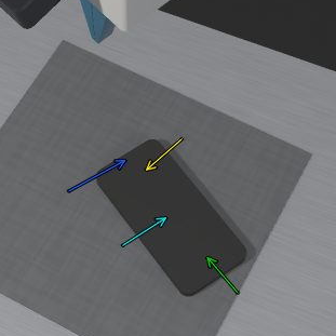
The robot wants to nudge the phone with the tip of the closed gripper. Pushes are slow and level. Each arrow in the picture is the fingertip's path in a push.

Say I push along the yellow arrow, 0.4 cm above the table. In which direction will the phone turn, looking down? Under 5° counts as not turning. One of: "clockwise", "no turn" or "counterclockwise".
counterclockwise
